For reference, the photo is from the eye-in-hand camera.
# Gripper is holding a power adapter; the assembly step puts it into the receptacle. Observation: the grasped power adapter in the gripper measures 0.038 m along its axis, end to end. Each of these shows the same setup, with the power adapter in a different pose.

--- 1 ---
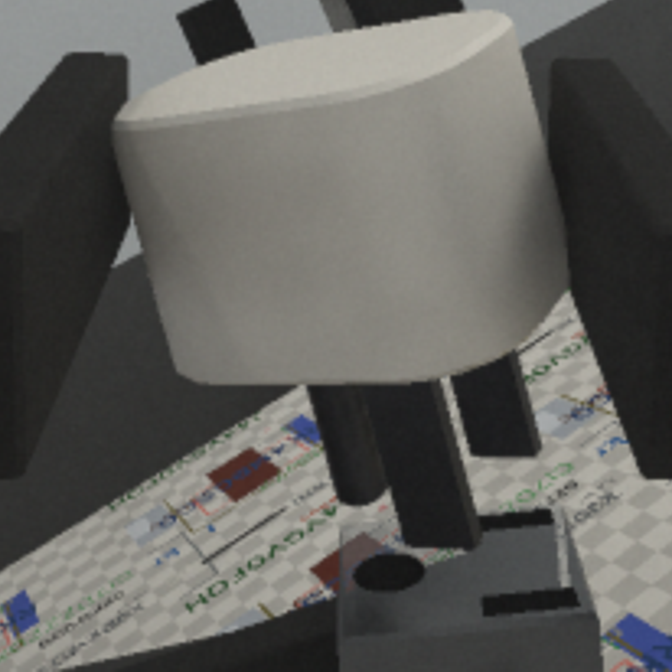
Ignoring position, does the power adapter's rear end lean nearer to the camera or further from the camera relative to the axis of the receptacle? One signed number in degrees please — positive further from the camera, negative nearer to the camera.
-2

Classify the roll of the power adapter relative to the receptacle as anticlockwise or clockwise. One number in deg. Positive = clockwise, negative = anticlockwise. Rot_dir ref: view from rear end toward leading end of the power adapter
30

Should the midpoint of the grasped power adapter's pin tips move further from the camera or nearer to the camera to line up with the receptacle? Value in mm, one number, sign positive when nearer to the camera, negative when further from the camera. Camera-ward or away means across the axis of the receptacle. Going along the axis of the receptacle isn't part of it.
0.0
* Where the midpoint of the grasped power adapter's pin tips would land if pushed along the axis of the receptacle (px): (430, 567)
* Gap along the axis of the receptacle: 6.1 mm

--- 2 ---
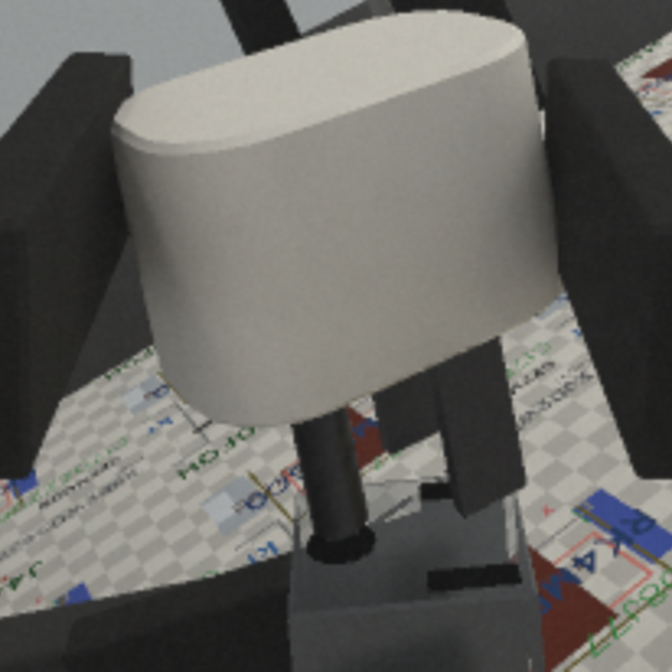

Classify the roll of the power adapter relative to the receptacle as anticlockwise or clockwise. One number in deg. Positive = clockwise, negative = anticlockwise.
-27

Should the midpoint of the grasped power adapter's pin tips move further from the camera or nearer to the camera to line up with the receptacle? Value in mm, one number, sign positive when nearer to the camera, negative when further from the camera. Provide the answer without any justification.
-2.0
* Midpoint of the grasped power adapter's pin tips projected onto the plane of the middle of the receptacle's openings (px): (407, 550)
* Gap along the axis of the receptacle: 5.1 mm

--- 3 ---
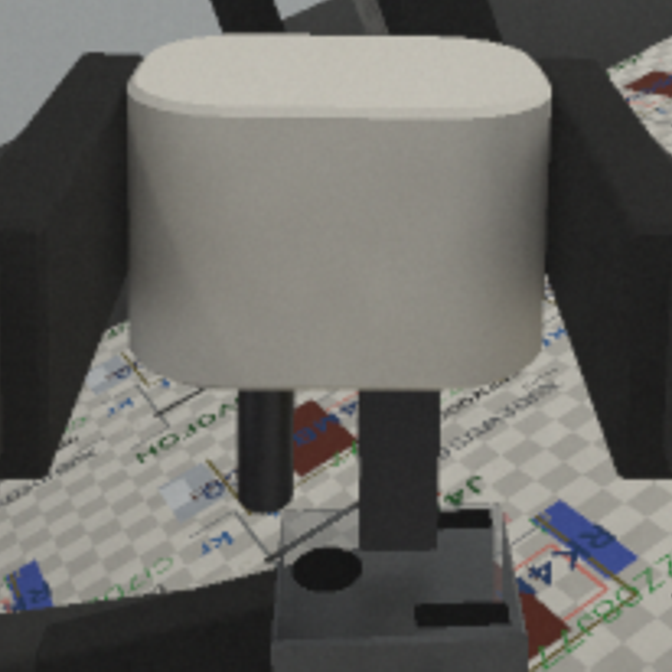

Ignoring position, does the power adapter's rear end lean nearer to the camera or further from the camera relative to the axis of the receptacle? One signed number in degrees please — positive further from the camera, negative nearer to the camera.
0

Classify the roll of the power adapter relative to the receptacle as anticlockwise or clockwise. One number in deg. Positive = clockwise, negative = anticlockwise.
0

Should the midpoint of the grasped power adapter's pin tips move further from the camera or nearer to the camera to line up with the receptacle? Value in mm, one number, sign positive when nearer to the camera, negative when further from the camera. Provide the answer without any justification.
0.2
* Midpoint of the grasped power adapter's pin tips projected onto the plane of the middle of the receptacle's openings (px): (335, 566)
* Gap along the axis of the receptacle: 6.0 mm
